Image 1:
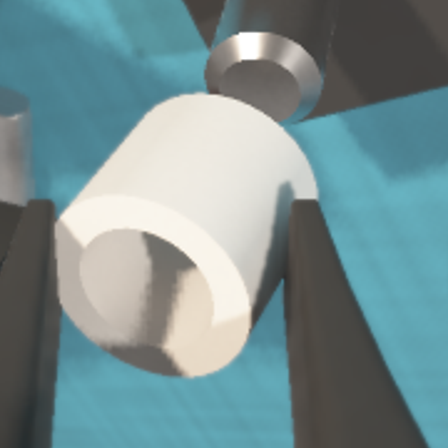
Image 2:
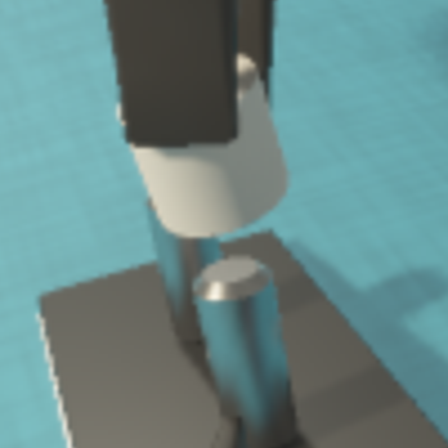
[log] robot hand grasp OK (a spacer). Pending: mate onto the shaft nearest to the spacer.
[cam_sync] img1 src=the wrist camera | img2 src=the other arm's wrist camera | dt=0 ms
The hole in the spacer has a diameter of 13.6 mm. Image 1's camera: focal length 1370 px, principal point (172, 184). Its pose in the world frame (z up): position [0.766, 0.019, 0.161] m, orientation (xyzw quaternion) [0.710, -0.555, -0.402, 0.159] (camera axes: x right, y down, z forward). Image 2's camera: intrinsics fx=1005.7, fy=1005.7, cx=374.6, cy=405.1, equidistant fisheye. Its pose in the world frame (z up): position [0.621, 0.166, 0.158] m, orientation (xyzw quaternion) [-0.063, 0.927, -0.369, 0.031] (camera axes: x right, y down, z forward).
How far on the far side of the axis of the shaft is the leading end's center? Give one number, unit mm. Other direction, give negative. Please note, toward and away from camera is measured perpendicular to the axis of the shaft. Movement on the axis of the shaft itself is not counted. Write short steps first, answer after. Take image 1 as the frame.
Image 1: leading end at (222, 180), shaft at (259, 91)
Image 2: leading end at (224, 196), shaft at (230, 270)
Let g be the gap along the axis, d the offset away from image 1's camera, and s the offset to the right in image 1
s ≈ -1.3 mm
In image 1 it looks 9.7 mm out along the axis: 0.61 g + 0.79 d + 0.01 s = 9.7
In image 2 it looks 11.3 mm out along the axis: 0.9 g - 0.18 d + 0.39 s = 11.3
Solving: g = 13.5 mm, d = 1.9 mm
Answer: 1.9
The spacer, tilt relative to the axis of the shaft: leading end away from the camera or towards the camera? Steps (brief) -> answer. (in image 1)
Leading end at (222, 180)
10 mm back along its center line: (183, 235)
If it were straight, that would be at (204, 247)
The difference has a component of 3.6 px towards the camera
At about 7.39 px/mm, that's 3.6 / 7.39 = 0.5 mm
Its rear end leans asin(0.5 / 10) = 3° that way, so its leading end points away from the camera
Answer: Away
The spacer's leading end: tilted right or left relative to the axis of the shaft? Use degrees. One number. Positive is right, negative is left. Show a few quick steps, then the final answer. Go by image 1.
Leading end at (222, 180)
10 mm back along its center line: (183, 235)
If it were straight, that would be at (204, 247)
The difference has a component of 23.0 px left
At about 10.35 px/mm, that's 23.0 / 10.35 = 2.2 mm
Its rear end leans asin(2.2 / 10) = 13° that way, so its leading end points right
Answer: 13
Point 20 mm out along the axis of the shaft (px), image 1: (227, 213)
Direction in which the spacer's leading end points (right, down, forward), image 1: [0.40, -0.53, 0.74]
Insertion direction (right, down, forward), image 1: [0.20, -0.64, 0.74]
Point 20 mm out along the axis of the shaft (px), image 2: (208, 153)
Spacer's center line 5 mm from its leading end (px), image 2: (214, 169)
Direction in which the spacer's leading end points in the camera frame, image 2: [0.19, 0.67, 0.72]
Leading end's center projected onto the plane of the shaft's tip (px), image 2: (238, 274)
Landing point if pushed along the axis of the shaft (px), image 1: (244, 101)
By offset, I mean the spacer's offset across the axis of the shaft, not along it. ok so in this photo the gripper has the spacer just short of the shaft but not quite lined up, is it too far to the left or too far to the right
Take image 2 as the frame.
too far to the right
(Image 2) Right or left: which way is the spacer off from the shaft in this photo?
It's off to the right.
